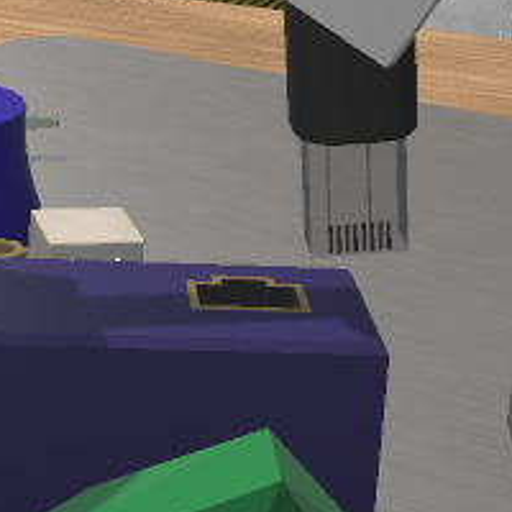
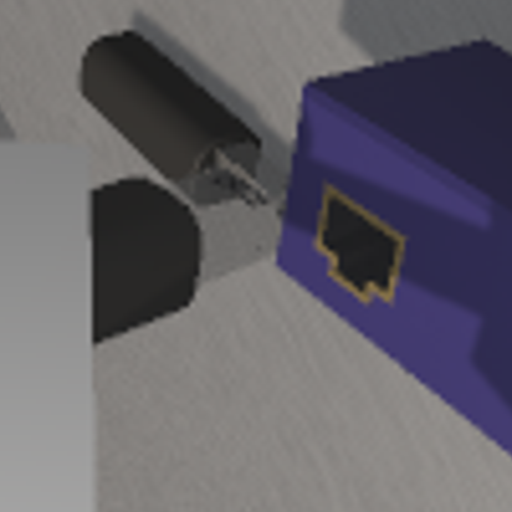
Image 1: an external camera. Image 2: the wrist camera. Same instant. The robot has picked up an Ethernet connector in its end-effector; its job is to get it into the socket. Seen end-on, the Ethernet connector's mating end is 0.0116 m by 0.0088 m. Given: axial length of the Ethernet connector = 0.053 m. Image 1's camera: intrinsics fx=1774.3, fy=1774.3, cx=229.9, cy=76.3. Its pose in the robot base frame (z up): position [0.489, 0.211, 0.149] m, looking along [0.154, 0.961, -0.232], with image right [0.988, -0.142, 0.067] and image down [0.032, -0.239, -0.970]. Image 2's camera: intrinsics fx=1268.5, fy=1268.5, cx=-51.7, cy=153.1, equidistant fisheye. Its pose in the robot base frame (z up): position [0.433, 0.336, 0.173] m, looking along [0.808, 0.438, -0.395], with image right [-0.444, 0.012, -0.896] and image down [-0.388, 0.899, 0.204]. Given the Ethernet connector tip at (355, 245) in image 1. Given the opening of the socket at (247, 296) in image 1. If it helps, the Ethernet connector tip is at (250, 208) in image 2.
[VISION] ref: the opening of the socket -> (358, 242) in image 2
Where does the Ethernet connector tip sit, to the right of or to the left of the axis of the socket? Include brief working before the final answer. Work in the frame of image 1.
Leading end at (355, 245), socket at (247, 296)
Gap along the axis ≈ 6.8 mm
Pushed straight in, it lands at (351, 298)
Its miss has a component of 103.2 px right
Scale that way ≈ 8.28 px/mm
Offset = 103.2 / 8.28 = 12.5 mm
So: Right

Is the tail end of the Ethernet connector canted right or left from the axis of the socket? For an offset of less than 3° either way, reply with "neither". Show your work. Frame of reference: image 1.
Leading end at (355, 245)
20 mm back along its center line: (351, 85)
If it were straight, that would be at (370, 84)
The difference has a component of 18.9 px left
At about 8.52 px/mm, that's 18.9 / 8.52 = 2.2 mm
Its tail end leans asin(2.2 / 20) = 6° that way, so its leading end points right
So: Left

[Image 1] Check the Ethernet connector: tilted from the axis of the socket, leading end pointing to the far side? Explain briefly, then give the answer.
Leading end at (355, 245)
20 mm back along its center line: (351, 85)
If it were straight, that would be at (370, 84)
The difference has a component of 1.8 px to the near side
At about 1.97 px/mm, that's 1.8 / 1.97 = 0.9 mm
Its tail end leans asin(0.9 / 20) = 3° that way, so its leading end points to the far side
So: Yes

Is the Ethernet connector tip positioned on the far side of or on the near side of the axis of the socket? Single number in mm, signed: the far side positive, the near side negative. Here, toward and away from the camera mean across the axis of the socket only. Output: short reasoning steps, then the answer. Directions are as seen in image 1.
Image 1: leading end at (355, 245), socket at (247, 296)
Image 2: leading end at (250, 208), socket at (358, 242)
Let g be the gap along the axis, d the offset away from image 1's camera, and s the offset to the right in image 1
s ≈ 12.5 mm
In image 1 it looks 7.1 mm out along the axis: 0.94 g + 0.35 d - 0.01 s = 7.1
In image 2 it looks -8.2 mm across the axis (down is positive): 0.63 d - 0.78 s = -8.2
Solving: g = 6.8 mm, d = 2.5 mm
So: 2.5
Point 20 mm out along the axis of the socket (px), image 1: (259, 136)
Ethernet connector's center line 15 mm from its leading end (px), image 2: (160, 241)
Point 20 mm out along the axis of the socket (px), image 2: (228, 286)
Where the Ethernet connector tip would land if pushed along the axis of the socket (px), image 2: (292, 196)

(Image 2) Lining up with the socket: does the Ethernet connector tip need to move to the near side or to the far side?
Near side

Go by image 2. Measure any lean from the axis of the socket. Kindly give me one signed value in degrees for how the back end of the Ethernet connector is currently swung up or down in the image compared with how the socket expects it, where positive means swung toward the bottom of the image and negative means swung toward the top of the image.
+3°
